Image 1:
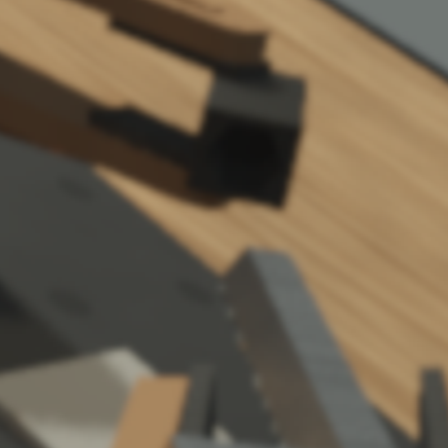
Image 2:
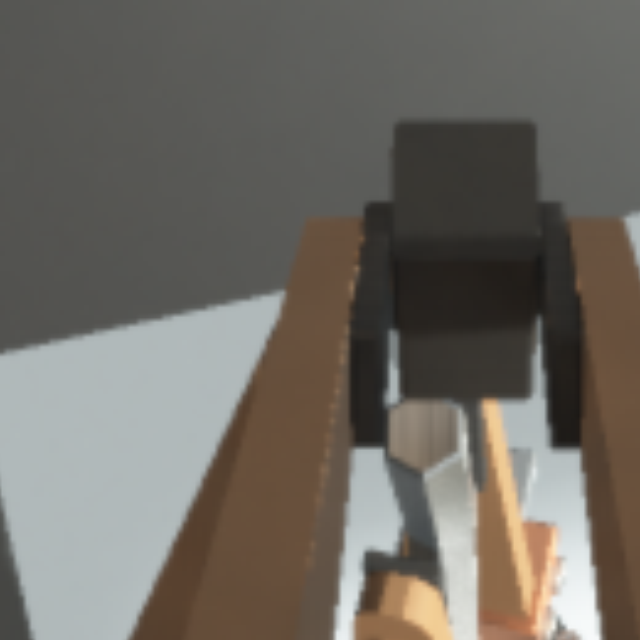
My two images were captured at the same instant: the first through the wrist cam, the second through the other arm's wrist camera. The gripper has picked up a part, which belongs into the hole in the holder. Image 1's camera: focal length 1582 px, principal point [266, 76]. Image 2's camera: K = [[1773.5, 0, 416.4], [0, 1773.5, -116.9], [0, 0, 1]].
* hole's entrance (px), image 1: [244, 158]
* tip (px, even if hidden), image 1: [258, 282]
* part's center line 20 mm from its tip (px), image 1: [296, 363]
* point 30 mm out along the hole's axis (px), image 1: [229, 243]
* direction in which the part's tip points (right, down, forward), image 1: [-0.19, -0.27, 0.94]
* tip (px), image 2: [422, 431]
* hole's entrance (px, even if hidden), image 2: [465, 334]
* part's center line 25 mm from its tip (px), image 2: [433, 480]
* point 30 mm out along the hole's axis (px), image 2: [466, 478]
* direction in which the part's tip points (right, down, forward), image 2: [-0.05, -0.50, -0.87]
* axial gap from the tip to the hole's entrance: 28.0 mm
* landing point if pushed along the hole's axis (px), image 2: [416, 293]
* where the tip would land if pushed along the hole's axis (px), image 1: [268, 198]

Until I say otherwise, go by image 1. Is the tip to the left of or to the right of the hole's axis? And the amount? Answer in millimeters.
3.7 mm right

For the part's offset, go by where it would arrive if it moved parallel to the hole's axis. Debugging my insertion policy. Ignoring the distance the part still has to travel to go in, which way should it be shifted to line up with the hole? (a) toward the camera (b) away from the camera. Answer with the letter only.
a

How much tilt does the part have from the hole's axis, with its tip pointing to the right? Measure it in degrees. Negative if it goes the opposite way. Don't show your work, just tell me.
-13

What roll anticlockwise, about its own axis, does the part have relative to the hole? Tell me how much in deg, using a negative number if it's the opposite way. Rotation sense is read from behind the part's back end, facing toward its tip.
-1

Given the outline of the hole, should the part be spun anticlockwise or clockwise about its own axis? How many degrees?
1° anticlockwise

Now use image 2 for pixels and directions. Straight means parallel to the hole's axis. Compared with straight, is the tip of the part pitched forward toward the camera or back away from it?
The tip is pitched forward toward the camera.

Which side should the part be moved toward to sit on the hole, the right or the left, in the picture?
right

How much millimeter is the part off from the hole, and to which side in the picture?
4.4 mm to the left
